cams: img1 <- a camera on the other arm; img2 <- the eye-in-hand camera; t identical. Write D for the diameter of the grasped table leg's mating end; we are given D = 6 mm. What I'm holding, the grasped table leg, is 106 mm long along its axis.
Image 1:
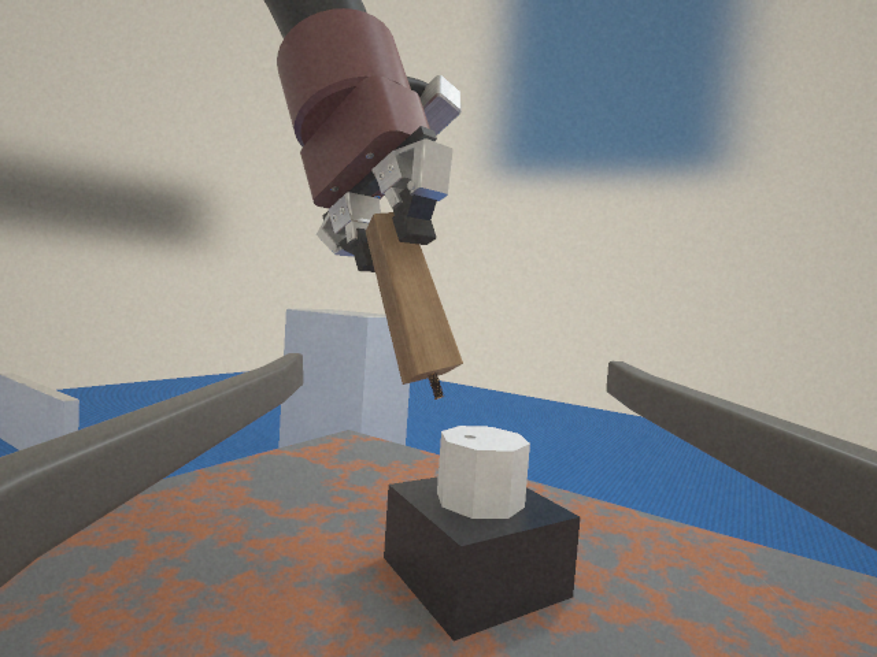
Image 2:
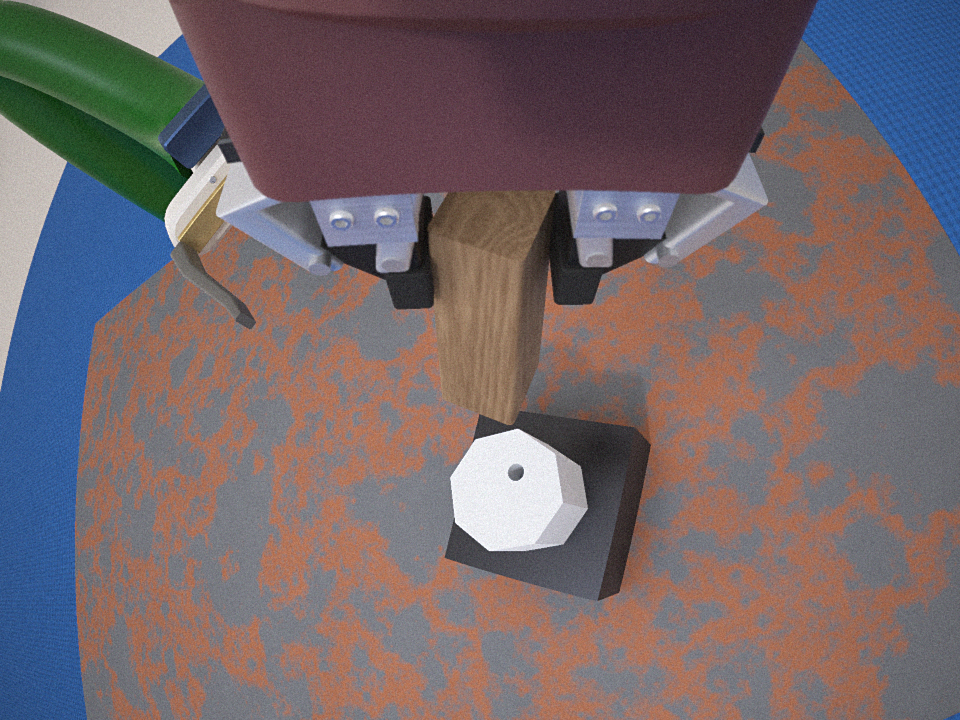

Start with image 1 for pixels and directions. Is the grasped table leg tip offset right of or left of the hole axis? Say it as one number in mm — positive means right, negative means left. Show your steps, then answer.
Tip at (439, 398), hole at (469, 436)
Gap along the axis ≈ 25.2 mm
Pushed straight in, it lands at (436, 444)
Its miss has a component of 32.9 px left
Scale that way ≈ 1.79 px/mm
Offset = 32.9 / 1.79 = 18.4 mm
=> -18.4

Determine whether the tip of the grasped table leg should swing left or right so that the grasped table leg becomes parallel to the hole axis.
Left

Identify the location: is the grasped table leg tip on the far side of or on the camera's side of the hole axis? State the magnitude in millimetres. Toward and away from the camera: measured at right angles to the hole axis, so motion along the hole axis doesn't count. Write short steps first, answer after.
Image 1: tip at (439, 398), hole at (469, 436)
Image 2: tip at (490, 392), hole at (515, 472)
Let g be the gap along the axis, d the offset away from image 1's camera, and s the offset to the right in image 1
s ≈ -18.4 mm
In image 1 it looks 18.7 mm out along the axis: 0.96 g + 0.27 d + 0.01 s = 18.7
In image 2 it looks 18.8 mm out along the axis: 0.41 g - 0.81 d + 0.42 s = 18.8
Solving: g = 25.3 mm, d = -20.0 mm
=> 20.0 mm to the camera's side

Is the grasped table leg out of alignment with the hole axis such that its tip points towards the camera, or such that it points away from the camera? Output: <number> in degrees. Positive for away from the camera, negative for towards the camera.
-14
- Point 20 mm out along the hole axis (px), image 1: (472, 402)
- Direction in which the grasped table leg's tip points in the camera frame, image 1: [0.29, 0.94, -0.20]
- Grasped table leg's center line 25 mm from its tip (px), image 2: (491, 365)
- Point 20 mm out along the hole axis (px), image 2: (495, 465)
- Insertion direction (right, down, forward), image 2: [0.44, 0.31, 0.84]
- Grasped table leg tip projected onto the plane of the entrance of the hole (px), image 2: (516, 408)

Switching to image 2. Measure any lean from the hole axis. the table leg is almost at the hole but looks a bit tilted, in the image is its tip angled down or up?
its tip is angled down.

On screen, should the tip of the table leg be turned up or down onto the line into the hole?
up

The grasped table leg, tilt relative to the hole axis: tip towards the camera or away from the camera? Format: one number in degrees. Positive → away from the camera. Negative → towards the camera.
+21

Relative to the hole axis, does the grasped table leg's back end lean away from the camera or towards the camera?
Towards
